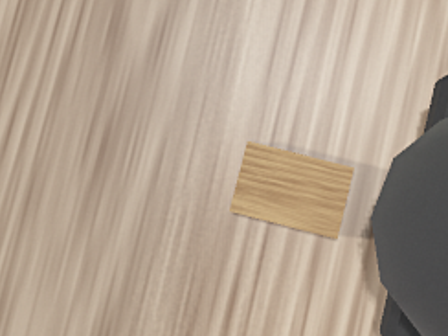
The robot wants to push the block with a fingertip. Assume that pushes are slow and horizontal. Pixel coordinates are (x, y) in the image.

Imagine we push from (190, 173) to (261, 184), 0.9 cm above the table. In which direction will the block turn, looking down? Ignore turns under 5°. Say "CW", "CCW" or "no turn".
no turn
